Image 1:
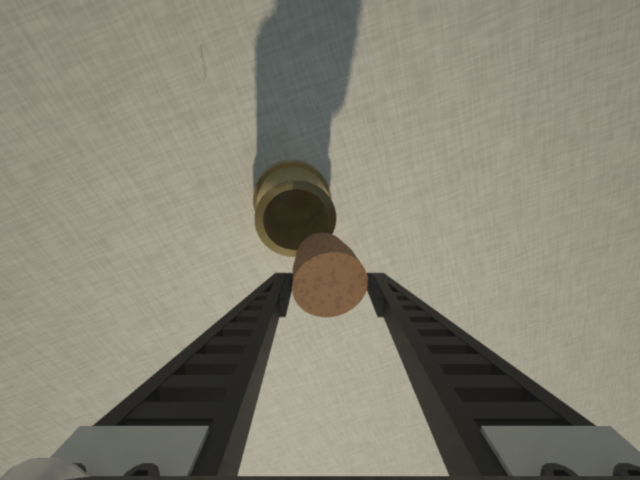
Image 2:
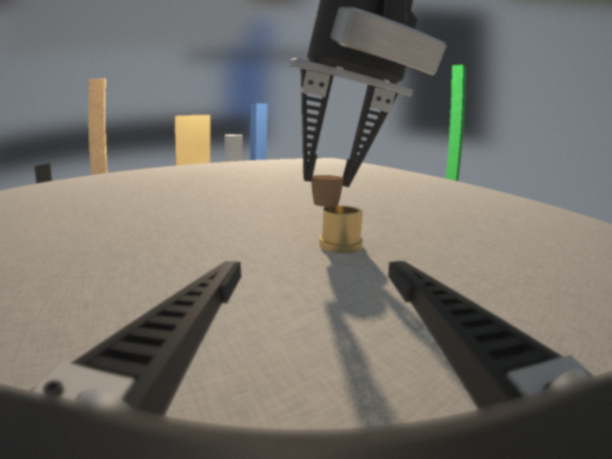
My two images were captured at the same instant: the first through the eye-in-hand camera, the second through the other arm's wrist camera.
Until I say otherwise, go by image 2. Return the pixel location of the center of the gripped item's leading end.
(326, 204)
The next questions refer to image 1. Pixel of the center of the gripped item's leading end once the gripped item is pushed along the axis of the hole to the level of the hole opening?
(321, 254)
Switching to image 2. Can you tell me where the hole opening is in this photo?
(343, 209)
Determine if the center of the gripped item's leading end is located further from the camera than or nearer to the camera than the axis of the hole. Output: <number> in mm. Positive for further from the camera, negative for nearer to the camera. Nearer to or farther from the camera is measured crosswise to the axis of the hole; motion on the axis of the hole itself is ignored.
11.3
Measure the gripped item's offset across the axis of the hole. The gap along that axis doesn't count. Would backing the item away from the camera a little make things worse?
Yes
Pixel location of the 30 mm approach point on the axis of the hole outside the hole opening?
(345, 171)
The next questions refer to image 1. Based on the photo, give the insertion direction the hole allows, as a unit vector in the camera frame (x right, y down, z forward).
[-0.13, -0.42, 0.90]
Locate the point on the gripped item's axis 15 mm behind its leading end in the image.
(327, 275)
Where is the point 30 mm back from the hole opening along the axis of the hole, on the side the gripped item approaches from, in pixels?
(302, 258)
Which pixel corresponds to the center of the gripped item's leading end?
(321, 255)
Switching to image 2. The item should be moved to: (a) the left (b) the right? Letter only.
b
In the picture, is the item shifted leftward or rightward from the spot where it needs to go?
It's shifted leftward.
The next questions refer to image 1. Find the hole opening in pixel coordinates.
(296, 220)
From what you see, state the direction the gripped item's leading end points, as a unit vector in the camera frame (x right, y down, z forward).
[-0.13, -0.42, 0.90]
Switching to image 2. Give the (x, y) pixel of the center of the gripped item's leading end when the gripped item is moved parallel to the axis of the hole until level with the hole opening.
(326, 205)
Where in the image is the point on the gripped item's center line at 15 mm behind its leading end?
(326, 186)
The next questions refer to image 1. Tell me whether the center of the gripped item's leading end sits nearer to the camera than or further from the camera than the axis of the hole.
Further
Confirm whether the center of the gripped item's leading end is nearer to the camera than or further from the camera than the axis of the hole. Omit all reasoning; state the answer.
Further
